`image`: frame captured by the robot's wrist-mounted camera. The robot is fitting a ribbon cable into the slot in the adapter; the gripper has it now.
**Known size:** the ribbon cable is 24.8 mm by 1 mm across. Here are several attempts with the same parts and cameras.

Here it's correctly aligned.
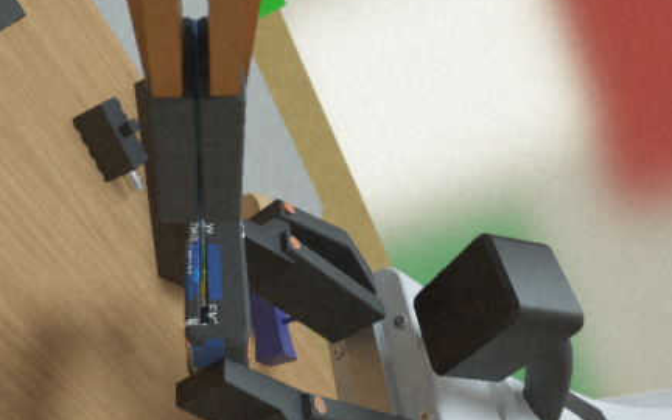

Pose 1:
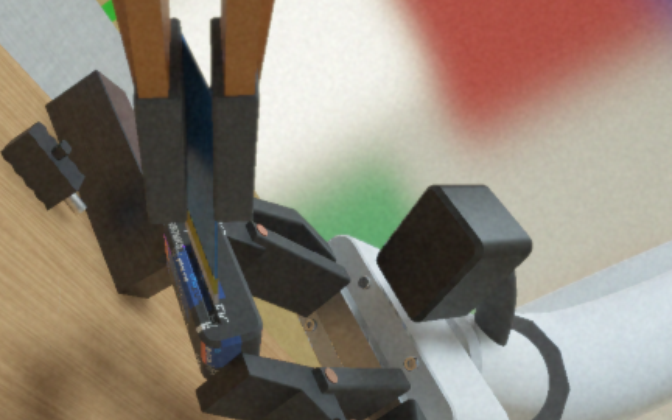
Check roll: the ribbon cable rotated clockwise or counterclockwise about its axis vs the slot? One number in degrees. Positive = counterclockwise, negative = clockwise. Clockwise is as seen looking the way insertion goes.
0
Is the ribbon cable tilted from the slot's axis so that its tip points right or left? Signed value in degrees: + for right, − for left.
0
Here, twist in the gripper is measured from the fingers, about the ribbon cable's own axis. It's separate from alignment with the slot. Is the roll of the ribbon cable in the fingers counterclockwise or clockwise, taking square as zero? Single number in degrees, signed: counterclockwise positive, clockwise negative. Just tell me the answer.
16
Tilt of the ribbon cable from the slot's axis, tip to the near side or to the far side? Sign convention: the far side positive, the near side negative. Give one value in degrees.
0
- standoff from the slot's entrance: 8 mm

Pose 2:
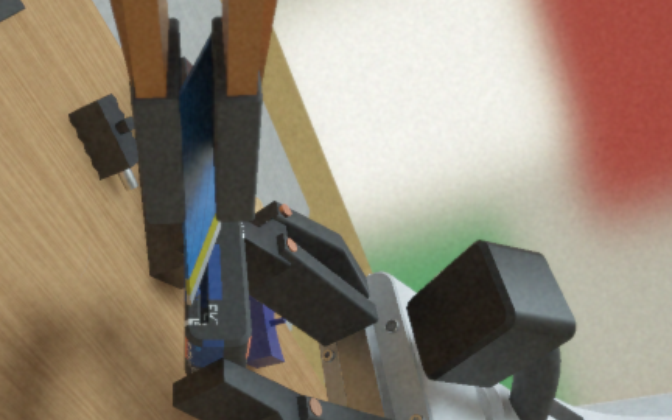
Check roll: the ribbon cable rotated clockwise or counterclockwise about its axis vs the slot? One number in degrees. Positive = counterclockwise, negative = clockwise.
-18
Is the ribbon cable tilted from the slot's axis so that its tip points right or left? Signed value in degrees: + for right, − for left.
2
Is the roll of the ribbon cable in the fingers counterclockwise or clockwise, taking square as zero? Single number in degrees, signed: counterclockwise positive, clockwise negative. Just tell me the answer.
-18
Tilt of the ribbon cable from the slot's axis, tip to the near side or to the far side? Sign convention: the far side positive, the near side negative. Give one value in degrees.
0
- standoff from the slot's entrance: 6 mm

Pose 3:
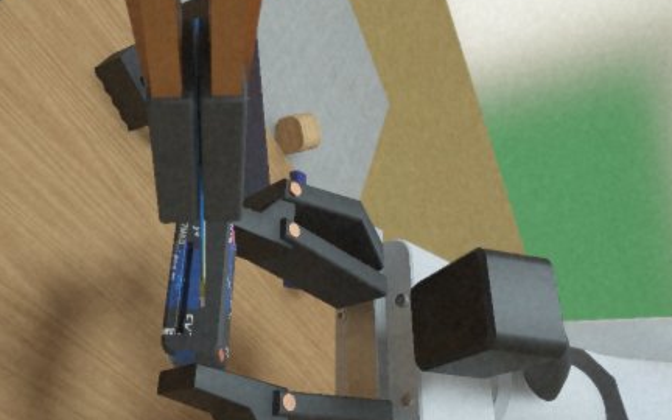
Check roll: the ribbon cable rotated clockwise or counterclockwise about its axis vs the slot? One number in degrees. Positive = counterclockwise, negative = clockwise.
6
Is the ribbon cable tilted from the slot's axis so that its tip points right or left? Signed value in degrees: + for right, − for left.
-9
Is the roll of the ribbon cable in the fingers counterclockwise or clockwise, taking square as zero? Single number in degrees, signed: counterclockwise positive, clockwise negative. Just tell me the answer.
-1
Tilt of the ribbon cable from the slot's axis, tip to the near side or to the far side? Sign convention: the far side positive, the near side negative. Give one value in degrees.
-12
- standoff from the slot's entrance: 15 mm
